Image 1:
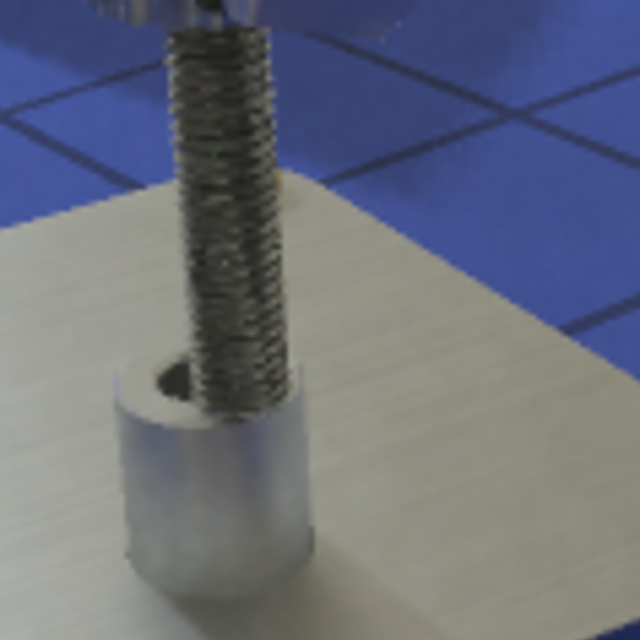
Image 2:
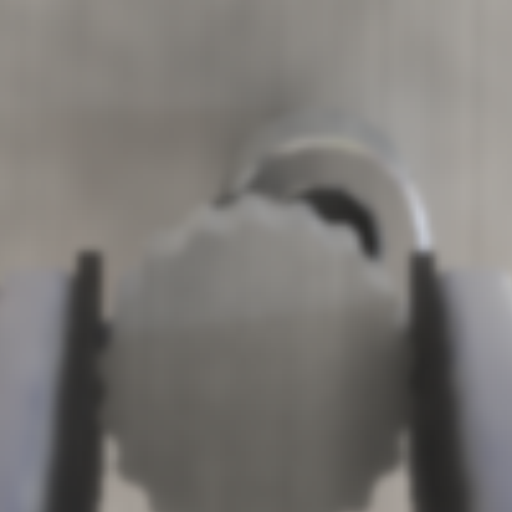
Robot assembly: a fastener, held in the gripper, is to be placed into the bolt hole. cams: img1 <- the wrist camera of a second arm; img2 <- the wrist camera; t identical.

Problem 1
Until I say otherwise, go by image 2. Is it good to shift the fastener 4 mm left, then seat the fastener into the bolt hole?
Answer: Not yet. That move goes the wrong way. Shift the fastener 4 mm right. Then guide it straight in.
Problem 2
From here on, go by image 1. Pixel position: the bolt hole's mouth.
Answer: [207, 374]
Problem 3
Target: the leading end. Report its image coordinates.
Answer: [241, 399]
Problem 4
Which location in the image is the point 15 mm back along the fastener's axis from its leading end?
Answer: [225, 166]
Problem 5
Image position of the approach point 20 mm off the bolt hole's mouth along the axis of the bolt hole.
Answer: [183, 68]
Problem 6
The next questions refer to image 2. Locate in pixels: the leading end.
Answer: [245, 243]
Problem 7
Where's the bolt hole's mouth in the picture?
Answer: [323, 245]
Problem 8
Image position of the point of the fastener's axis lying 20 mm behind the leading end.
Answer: [252, 325]
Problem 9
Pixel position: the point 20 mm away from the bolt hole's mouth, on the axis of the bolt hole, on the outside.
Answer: [333, 321]
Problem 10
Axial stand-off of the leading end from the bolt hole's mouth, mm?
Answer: 0 mm
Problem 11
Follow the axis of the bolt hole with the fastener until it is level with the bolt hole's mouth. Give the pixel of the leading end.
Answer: [245, 242]
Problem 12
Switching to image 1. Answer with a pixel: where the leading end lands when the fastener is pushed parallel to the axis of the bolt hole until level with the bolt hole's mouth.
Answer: [241, 402]
